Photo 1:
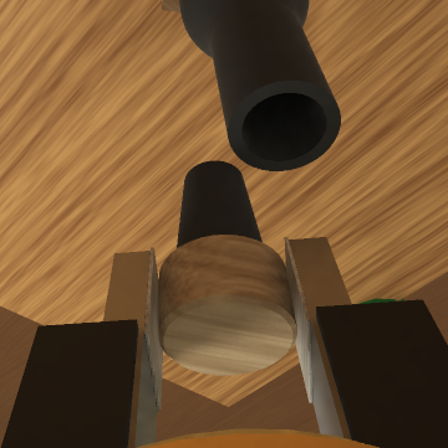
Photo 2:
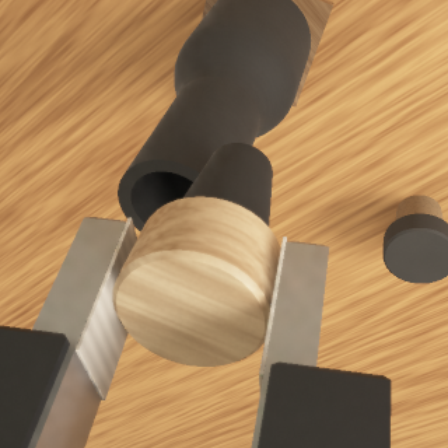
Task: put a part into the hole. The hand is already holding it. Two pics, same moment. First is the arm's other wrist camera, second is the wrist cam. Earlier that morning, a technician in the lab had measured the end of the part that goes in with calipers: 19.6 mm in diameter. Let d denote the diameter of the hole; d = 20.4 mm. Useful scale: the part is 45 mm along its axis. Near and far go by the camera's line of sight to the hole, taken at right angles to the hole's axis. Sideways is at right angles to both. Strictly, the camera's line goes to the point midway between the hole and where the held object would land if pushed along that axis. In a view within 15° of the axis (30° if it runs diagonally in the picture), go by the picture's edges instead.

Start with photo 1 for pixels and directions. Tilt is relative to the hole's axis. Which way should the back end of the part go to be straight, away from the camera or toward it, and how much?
Toward the camera, 1.5 degrees.

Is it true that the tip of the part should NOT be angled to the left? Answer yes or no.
no

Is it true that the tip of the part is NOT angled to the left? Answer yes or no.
yes

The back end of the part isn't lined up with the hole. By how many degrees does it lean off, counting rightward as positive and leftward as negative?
-2.4°

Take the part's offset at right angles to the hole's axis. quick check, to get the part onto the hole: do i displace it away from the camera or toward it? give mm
toward the camera, 11.6 mm

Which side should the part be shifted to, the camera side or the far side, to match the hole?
The camera side, 11.6 mm.

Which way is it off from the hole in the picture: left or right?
Left
